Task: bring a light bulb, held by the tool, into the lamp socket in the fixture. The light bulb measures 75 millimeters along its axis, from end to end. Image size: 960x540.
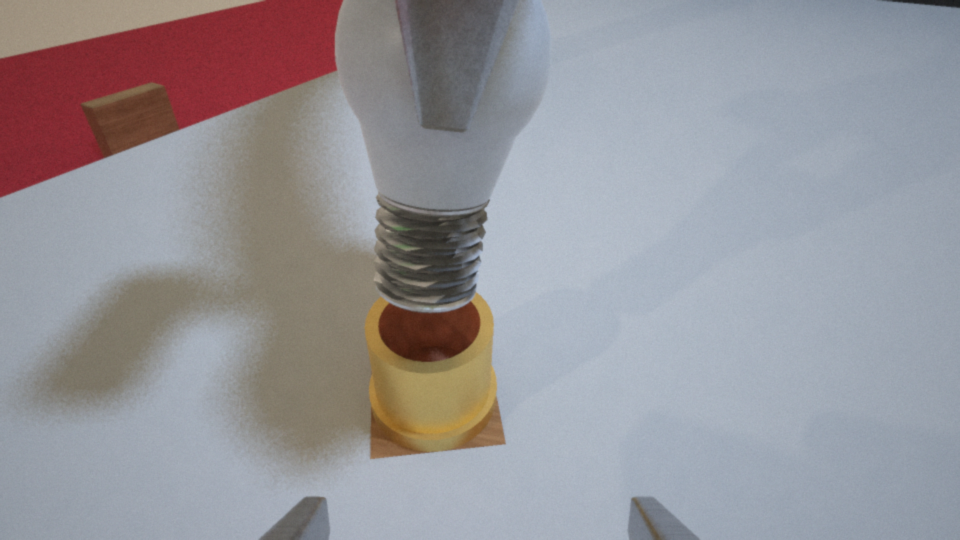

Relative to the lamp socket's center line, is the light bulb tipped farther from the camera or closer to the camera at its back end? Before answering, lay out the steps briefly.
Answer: Leading end at [425, 287]
30 mm back along its center line: [435, 170]
If it were straight, that would be at [419, 183]
The difference has a component of 16.3 px farther from the camera
At about 2.46 px/mm, that's 16.3 / 2.46 = 6.6 mm
Its back end leans asin(6.6 / 30) = 13° that way, so its leading end points closer to the camera
Final answer: Farther
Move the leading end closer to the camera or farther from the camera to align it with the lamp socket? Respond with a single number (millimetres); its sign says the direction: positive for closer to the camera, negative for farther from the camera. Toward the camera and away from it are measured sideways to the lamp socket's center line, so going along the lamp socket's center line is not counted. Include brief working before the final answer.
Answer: Leading end at [425, 287], lamp socket at [429, 321]
Gap along the axis ≈ 14.5 mm
Pushed straight in, it lands at [428, 326]
Its miss has a component of 4.8 px closer to the camera
Scale that way ≈ 2.75 px/mm
Offset = 4.8 / 2.75 = 1.7 mm
Final answer: -1.7
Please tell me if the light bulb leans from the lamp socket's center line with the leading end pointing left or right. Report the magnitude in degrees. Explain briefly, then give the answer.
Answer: Leading end at [425, 287]
30 mm back along its center line: [435, 170]
If it were straight, that would be at [419, 183]
The difference has a component of 17.1 px right
At about 4.64 px/mm, that's 17.1 / 4.64 = 3.7 mm
Its back end leans asin(3.7 / 30) = 7° that way, so its leading end points left
Final answer: Left, 7°
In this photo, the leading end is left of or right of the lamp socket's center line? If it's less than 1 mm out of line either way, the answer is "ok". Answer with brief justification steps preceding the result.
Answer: Leading end at [425, 287], lamp socket at [429, 321]
Gap along the axis ≈ 14.5 mm
Pushed straight in, it lands at [428, 326]
Its miss has a component of 1.5 px left
Scale that way ≈ 3.75 px/mm
Offset = 1.5 / 3.75 = 0.4 mm
Final answer: ok
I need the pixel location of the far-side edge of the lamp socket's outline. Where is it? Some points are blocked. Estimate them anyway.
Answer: [427, 287]
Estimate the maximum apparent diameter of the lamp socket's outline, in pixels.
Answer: 102 px
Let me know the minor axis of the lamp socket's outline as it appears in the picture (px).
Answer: 74 px
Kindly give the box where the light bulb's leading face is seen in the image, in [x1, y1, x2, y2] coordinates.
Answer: [378, 265, 472, 312]
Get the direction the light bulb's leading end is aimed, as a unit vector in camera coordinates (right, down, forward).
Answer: [-0.11, 0.87, 0.47]
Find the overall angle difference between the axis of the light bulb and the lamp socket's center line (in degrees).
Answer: 15°
